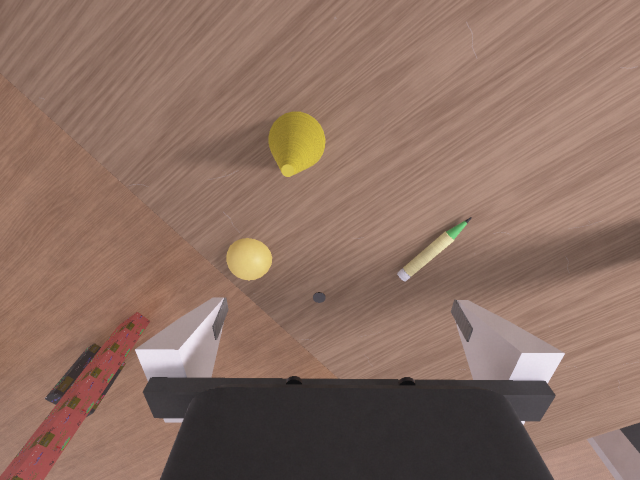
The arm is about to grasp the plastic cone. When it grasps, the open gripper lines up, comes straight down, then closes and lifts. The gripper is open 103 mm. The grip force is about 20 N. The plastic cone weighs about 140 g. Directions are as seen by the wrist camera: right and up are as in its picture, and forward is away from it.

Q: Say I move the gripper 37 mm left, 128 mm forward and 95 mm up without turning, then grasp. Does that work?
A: Yes

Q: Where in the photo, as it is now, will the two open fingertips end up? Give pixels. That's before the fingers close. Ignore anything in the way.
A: (229, 164) and (347, 165)

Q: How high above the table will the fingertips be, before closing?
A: 104 mm

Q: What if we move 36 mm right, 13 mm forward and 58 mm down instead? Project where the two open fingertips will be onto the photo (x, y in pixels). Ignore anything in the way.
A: (307, 414) and (513, 416)

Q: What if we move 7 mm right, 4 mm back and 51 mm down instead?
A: (240, 420) and (472, 422)

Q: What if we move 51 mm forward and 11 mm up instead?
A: (252, 268) and (417, 270)

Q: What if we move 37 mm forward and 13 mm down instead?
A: (247, 312) and (425, 314)

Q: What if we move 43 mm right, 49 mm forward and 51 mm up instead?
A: (321, 204) and (487, 206)

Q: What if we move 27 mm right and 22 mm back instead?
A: (279, 315) and (546, 318)

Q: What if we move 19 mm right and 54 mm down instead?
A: (269, 420) and (493, 422)

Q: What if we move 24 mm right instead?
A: (279, 303) and (504, 305)
